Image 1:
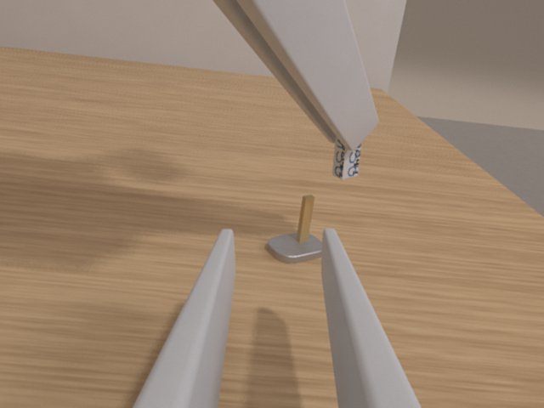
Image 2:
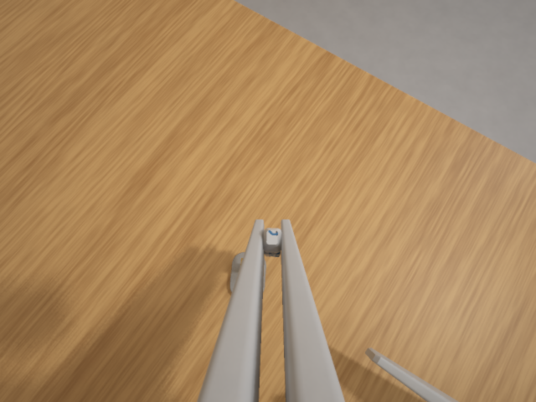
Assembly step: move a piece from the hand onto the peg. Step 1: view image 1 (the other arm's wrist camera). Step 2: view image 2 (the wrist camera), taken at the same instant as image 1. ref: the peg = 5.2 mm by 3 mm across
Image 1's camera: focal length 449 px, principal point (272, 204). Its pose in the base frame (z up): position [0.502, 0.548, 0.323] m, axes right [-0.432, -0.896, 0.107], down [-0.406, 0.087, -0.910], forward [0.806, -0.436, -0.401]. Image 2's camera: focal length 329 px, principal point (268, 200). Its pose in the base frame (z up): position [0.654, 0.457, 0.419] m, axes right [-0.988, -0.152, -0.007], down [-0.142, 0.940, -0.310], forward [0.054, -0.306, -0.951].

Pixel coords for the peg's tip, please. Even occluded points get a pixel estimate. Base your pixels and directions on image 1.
(308, 196)

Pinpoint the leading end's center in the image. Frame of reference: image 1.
(344, 175)

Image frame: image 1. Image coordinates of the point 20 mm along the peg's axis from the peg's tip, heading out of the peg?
(314, 157)

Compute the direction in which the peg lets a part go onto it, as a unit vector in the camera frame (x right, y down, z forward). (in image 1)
[-0.11, 0.91, 0.40]

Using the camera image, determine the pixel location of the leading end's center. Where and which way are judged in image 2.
(272, 247)

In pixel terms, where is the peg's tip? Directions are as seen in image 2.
(243, 262)

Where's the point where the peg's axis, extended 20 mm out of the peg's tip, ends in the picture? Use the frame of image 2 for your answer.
(240, 257)

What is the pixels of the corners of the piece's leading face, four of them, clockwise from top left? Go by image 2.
(265, 237), (280, 238), (279, 257), (265, 256)

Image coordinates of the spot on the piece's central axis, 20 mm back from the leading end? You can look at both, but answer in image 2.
(272, 243)

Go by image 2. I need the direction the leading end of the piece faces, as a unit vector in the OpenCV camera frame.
[0.02, 0.22, 0.98]

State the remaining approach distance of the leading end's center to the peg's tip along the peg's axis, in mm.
16 mm

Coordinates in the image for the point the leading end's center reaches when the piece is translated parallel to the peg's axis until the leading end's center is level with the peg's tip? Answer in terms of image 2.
(272, 252)

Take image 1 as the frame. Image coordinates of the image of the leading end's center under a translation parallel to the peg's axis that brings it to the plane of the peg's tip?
(338, 207)

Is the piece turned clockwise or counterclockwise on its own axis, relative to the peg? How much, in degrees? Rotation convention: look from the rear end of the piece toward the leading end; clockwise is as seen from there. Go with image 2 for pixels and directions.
2 deg counterclockwise

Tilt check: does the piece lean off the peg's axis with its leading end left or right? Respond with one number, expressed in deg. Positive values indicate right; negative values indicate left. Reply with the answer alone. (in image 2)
1

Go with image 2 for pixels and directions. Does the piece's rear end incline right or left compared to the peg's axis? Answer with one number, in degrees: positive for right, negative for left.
-1

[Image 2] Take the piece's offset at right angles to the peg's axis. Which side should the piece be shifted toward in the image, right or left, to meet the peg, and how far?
Left, 16 mm

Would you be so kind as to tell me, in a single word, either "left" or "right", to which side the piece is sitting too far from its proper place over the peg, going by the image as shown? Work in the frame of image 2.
right

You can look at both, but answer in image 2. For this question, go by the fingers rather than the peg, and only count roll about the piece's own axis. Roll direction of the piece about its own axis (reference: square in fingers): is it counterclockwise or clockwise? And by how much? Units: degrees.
2 deg clockwise

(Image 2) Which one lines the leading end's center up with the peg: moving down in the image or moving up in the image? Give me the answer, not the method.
down

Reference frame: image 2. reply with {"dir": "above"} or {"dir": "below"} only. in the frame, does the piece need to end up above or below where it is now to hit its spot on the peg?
{"dir": "below"}

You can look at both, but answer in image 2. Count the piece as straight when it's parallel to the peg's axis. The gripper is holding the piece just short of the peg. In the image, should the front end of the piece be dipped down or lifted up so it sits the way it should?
down

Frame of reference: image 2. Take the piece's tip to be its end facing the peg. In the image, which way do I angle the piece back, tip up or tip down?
Tip down

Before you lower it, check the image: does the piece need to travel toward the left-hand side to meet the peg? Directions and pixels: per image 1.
Yes

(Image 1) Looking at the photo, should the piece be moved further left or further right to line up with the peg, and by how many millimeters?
Further left, 15 mm
